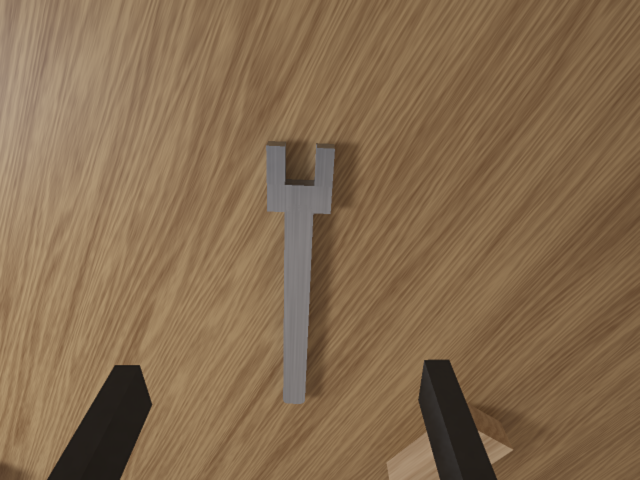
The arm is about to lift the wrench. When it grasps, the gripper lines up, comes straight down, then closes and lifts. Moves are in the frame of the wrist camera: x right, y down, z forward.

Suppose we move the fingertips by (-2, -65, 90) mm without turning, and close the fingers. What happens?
It's held firmly, and lifts cleanly.

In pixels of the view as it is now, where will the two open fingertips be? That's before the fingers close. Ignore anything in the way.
(223, 184) and (369, 182)

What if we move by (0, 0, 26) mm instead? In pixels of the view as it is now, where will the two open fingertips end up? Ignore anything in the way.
(181, 355) and (400, 351)

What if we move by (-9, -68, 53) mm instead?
(183, 164) and (365, 161)
